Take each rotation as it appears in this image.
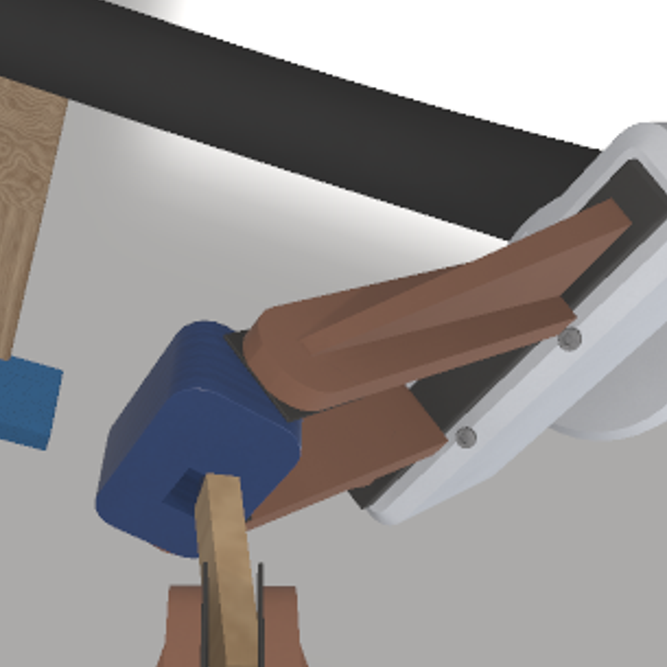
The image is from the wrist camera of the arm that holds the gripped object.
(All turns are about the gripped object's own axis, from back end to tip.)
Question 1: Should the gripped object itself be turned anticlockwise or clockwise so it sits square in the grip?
anticlockwise
